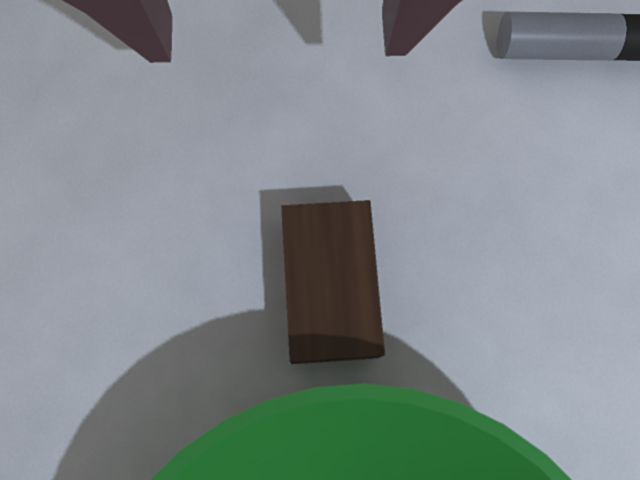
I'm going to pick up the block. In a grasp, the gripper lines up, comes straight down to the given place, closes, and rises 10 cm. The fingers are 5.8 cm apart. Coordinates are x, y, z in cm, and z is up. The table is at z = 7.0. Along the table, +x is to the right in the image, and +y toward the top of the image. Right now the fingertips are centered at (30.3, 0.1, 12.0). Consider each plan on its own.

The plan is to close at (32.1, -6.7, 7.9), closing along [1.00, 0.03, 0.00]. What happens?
It's held firmly, and lifts cleanly.

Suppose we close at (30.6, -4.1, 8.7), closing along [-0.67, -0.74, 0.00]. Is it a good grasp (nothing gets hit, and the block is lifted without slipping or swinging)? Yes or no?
No

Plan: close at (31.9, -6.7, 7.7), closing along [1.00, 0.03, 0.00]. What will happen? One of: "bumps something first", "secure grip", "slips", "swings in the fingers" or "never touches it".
secure grip
